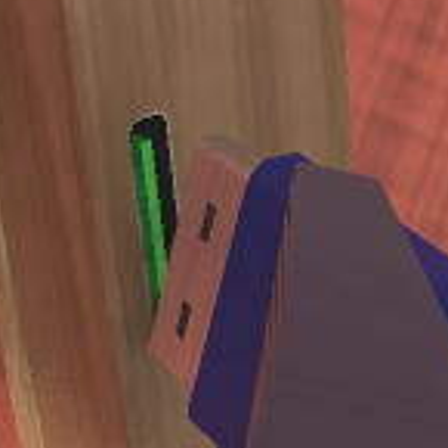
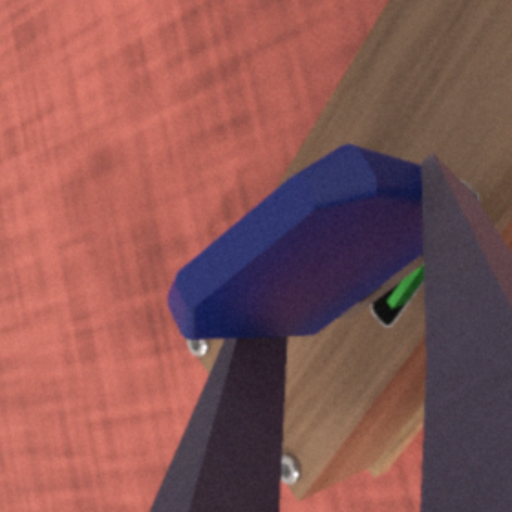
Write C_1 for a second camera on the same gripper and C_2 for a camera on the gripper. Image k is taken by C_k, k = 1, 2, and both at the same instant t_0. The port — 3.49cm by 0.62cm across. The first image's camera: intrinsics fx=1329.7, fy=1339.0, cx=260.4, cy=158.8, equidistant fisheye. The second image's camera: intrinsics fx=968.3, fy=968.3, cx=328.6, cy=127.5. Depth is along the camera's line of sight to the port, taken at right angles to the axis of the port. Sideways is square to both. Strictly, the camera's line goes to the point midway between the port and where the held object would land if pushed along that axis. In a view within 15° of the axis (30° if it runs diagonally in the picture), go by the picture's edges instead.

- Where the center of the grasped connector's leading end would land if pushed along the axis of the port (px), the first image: [161, 236]
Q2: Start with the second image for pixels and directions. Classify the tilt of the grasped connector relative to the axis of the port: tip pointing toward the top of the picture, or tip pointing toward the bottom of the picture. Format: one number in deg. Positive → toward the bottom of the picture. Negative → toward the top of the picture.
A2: +8
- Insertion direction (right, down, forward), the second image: [0.65, -0.03, 0.76]
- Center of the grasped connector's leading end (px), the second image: [406, 259]
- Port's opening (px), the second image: [422, 256]
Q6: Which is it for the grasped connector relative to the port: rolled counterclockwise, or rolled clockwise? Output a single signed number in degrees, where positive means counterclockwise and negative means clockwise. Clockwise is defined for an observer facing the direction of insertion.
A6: -12
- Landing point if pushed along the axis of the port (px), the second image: [422, 256]
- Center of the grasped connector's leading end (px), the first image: [185, 247]
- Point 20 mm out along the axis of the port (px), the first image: [257, 281]
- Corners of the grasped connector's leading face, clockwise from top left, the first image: [196, 136], [229, 130], [176, 346], [145, 355]
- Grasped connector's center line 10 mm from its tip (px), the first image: [234, 286]
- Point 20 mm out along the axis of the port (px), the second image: [357, 270]
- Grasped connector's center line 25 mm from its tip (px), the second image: [339, 252]
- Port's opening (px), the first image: [161, 236]
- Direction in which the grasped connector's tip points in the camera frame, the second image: [0.51, 0.16, 0.84]
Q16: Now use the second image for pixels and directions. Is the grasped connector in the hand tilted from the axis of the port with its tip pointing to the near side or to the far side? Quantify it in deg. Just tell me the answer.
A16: 12° to the far side
